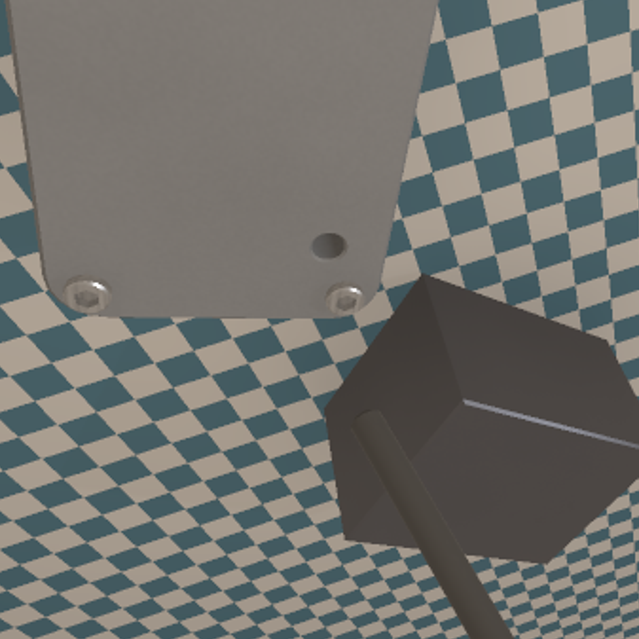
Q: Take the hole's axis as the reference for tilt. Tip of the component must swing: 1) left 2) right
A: 2

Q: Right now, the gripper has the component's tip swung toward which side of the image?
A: Left

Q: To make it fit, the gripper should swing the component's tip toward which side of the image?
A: Right

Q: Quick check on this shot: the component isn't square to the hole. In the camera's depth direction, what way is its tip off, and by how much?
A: Toward the camera, 13°

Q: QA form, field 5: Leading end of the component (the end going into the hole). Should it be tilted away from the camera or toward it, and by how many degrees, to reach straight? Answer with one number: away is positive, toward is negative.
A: 13°

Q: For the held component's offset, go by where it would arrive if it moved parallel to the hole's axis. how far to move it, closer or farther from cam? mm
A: closer, 9.0 mm

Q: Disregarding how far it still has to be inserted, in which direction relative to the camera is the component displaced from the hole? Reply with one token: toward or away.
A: away

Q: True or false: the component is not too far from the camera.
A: False
